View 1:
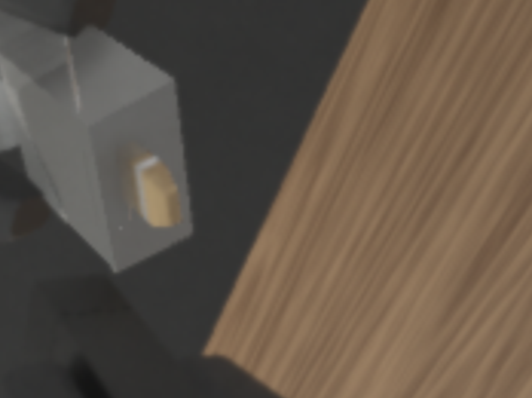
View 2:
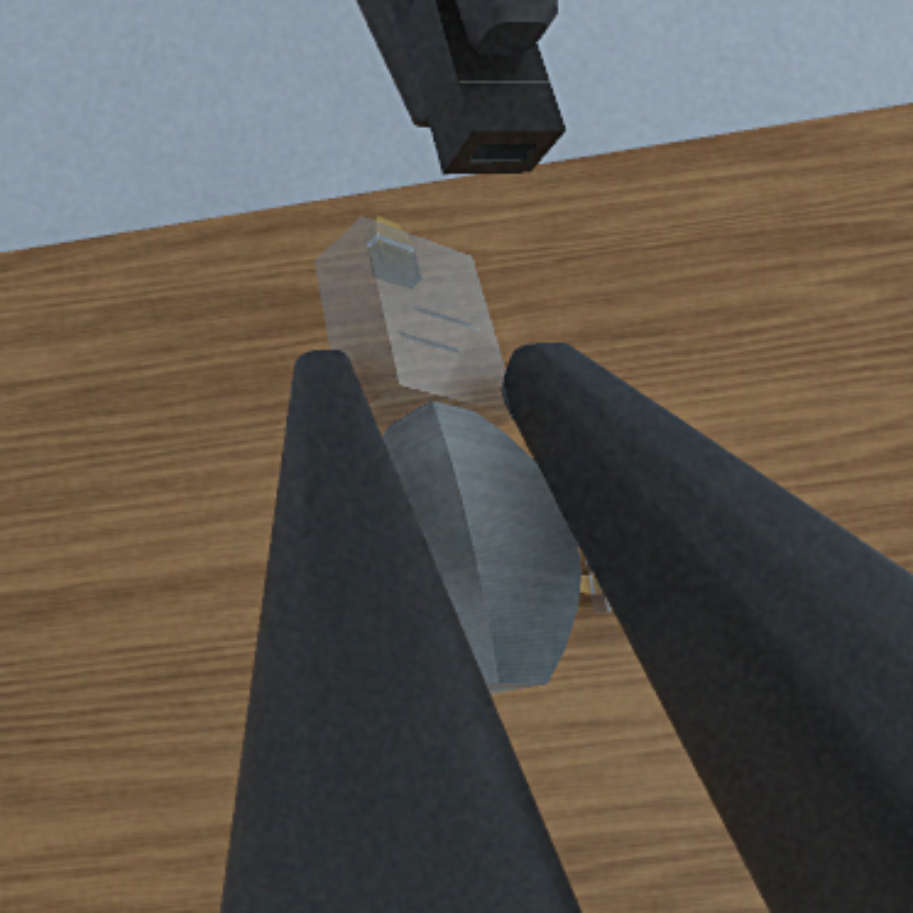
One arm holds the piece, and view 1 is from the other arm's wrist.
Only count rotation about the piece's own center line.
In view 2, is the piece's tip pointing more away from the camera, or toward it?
Away
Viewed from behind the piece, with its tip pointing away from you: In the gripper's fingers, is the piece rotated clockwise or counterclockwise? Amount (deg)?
29° clockwise
